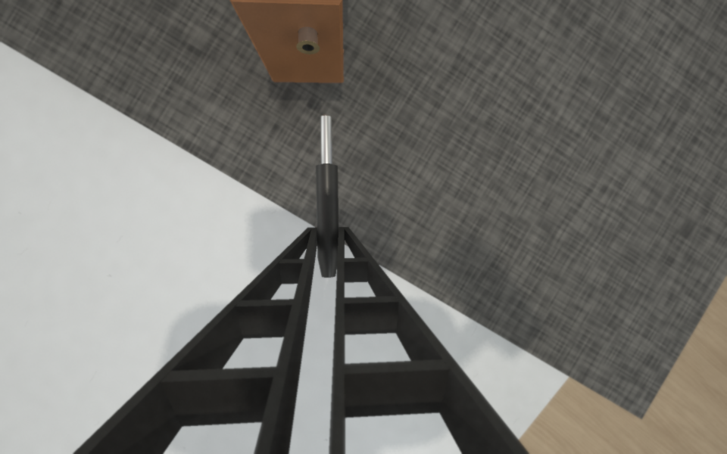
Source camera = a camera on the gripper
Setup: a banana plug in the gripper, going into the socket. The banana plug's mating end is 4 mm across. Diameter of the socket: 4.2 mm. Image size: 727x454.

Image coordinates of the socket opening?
(308, 47)
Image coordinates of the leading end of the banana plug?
(326, 115)
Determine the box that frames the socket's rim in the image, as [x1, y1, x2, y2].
[302, 44, 314, 51]
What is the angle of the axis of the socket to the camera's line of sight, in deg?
60
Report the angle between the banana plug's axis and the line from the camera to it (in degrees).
71
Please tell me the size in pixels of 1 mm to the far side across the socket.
1.6
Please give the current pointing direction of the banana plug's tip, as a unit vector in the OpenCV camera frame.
[-0.01, -1.00, -0.03]
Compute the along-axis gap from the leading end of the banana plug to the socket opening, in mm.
24.8
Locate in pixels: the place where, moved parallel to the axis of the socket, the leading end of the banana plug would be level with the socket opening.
(324, 45)
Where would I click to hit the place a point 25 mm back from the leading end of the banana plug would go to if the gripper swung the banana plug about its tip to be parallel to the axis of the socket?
(327, 185)
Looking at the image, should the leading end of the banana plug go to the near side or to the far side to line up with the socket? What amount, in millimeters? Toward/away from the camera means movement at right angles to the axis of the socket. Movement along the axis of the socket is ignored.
1.9 mm to the far side
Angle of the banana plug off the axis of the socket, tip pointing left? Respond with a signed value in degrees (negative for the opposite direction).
0
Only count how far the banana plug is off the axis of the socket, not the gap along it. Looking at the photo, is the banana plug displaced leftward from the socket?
No
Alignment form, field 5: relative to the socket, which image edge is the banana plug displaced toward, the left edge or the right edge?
Right edge
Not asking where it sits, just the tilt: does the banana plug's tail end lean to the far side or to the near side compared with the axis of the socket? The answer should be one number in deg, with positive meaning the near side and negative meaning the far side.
0
